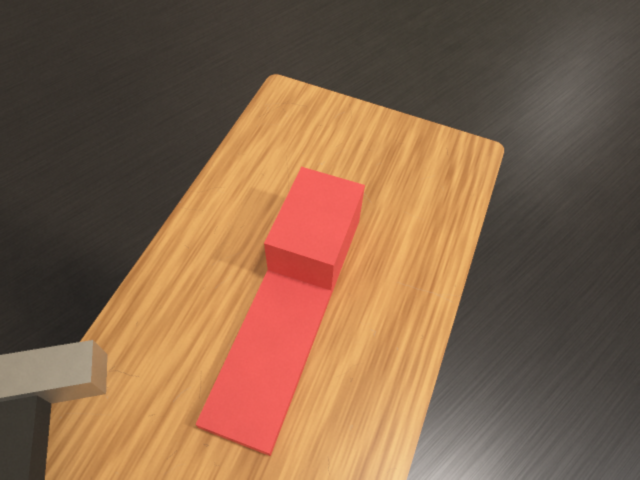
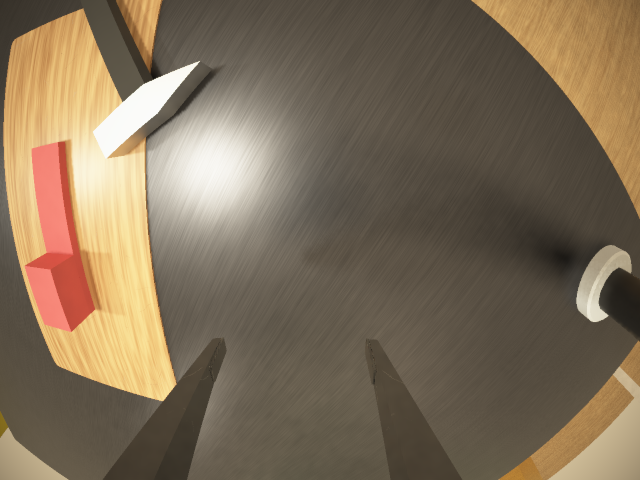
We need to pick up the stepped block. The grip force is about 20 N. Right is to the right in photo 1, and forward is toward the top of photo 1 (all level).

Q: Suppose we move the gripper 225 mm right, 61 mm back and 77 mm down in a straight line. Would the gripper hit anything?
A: Yes
